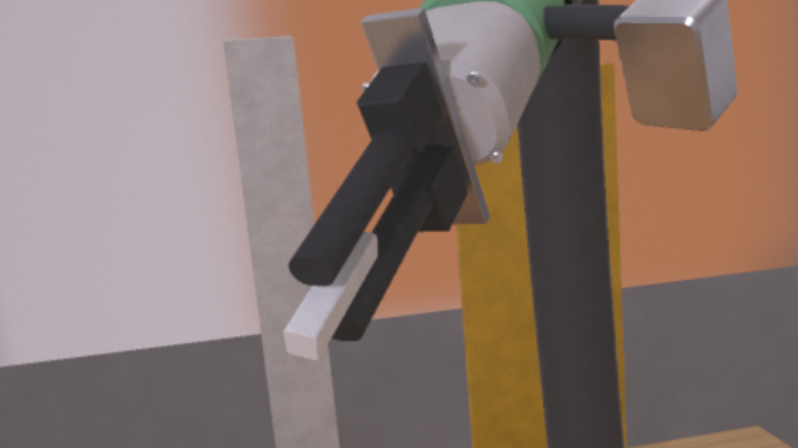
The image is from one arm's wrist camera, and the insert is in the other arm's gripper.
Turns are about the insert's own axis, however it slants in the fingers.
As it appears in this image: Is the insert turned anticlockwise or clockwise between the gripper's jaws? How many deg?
Clockwise, 18°

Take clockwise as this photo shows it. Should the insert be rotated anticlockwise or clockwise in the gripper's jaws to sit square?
Anticlockwise

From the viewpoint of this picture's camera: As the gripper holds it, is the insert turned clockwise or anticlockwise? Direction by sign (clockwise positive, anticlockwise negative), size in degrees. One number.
18
